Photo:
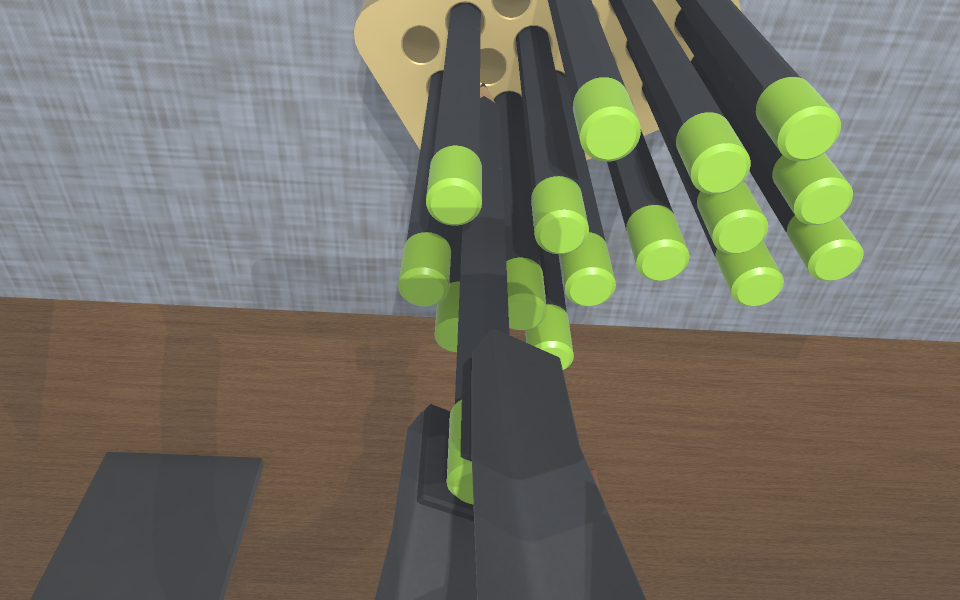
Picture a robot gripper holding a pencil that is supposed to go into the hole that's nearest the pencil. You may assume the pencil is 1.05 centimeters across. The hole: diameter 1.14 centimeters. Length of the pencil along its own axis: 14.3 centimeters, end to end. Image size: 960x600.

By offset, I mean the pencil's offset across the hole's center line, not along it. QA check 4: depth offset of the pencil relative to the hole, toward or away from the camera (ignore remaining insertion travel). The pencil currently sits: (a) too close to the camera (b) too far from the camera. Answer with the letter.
b
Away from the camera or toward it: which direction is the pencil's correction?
Toward the camera.
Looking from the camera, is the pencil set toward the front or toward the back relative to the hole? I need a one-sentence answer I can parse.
It is set toward the back.
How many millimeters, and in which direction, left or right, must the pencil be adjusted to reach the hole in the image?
1.5 mm, right
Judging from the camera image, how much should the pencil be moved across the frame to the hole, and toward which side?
1.5 mm toward the right
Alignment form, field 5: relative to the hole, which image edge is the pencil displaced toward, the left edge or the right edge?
Left edge
